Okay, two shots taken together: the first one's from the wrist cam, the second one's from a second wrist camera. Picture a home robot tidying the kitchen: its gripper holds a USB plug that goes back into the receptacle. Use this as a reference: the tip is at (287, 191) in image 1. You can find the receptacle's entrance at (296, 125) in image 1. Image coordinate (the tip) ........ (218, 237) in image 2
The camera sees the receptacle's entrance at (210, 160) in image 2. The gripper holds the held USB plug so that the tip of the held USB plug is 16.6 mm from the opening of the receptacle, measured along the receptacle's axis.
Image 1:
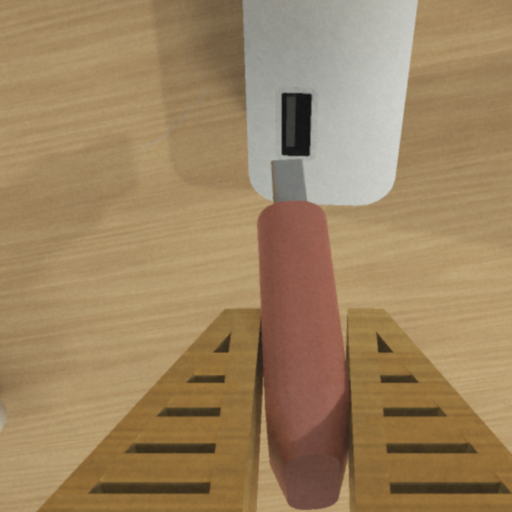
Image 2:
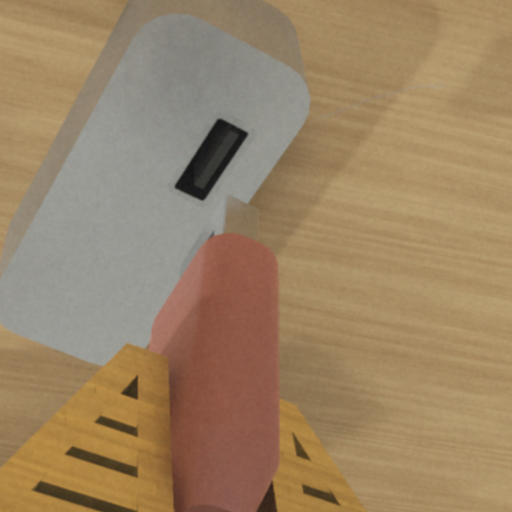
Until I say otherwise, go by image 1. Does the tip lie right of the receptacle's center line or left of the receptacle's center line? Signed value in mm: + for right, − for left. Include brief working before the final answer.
Tip at (287, 191), receptacle at (296, 125)
Gap along the axis ≈ 16.6 mm
Pushed straight in, it lands at (290, 123)
Its miss has a component of 5.4 px left
Scale that way ≈ 6.29 px/mm
Offset = 5.4 / 6.29 = 0.9 mm
=> -0.9

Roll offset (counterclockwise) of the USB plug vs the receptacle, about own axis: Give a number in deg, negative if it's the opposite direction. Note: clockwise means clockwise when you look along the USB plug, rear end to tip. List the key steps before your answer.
Across its tip, its midline runs from (272, 192) to (303, 190)
Matched to the receptacle, that would run from (272, 191) to (303, 190)
So it's rolled about 2° counterclockwise
=> 2

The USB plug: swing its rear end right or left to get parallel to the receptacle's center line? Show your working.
Tip at (287, 191)
30 mm back along its center line: (301, 354)
If it were straight, that would be at (280, 354)
The difference has a component of 21.2 px right
At about 8.41 px/mm, that's 21.2 / 8.41 = 2.5 mm
Its rear end leans asin(2.5 / 30) = 5° that way, so its tip points left
=> left

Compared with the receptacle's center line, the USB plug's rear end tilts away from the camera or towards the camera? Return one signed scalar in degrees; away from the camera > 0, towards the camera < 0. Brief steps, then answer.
If it were straight, the USB plug would be seen about 40° from end-on
It's seen about 40° from end-on
Its rear end leans 40 - 40 = 0°
=> 0
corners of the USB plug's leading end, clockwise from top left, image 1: (270, 159), (302, 157), (303, 221), (273, 222)
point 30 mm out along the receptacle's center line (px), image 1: (291, 258)
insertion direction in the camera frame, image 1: [0.00, -0.71, 0.70]
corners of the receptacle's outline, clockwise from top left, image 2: (218, 117), (249, 132), (203, 201), (173, 187)
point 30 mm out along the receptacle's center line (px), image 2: (216, 304)
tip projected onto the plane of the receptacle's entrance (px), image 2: (215, 164)
